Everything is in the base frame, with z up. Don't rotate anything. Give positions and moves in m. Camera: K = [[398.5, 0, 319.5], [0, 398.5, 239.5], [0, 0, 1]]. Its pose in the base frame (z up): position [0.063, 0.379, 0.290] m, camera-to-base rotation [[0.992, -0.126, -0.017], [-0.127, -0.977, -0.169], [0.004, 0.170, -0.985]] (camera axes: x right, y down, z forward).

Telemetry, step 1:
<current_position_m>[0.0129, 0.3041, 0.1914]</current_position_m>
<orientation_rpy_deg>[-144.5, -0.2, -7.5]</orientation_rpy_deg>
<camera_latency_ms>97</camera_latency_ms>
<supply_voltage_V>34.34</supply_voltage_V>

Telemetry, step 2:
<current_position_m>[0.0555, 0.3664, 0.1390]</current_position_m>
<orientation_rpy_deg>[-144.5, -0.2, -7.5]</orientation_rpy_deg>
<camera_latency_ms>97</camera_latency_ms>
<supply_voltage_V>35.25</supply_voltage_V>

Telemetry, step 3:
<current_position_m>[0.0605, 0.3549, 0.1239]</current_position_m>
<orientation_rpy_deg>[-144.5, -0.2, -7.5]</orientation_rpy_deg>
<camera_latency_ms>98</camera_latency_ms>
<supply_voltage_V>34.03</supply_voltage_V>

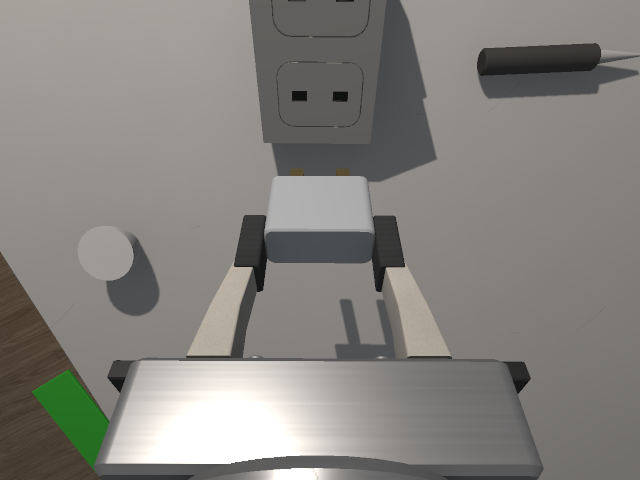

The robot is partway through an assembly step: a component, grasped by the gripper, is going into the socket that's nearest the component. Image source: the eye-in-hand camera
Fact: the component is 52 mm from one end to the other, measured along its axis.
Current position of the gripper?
[0.0605, 0.3549, 0.1239]
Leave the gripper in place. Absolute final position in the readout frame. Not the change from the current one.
[0.0605, 0.3549, 0.1239]
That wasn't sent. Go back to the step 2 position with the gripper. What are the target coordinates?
[0.0555, 0.3664, 0.1390]
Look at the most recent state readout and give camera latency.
98 ms
